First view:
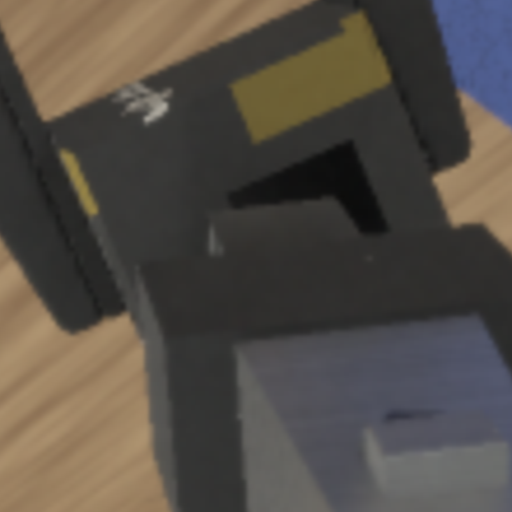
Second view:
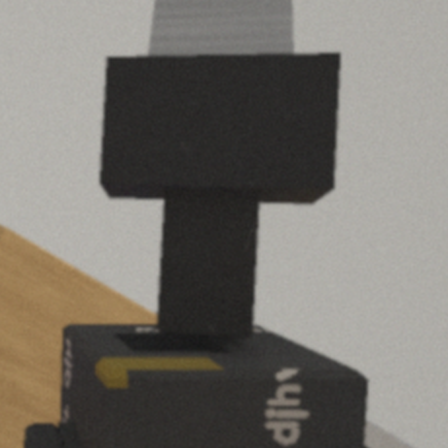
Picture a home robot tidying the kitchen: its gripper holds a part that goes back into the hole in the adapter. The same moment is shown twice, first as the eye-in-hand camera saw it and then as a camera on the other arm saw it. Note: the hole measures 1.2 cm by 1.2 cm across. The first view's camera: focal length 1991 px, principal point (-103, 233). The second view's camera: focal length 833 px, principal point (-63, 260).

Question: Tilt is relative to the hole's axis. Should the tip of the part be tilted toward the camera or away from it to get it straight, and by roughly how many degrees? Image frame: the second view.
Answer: Away from the camera, 8°
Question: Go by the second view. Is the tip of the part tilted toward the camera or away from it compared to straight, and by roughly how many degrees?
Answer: Toward the camera, 8°
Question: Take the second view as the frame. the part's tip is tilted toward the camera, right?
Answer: yes
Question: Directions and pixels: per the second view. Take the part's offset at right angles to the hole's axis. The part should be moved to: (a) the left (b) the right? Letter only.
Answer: a
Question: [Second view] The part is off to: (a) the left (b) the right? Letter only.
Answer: b
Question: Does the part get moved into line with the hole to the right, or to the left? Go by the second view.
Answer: left
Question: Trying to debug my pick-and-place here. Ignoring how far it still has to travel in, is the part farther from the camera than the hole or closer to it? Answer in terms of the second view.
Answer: Farther
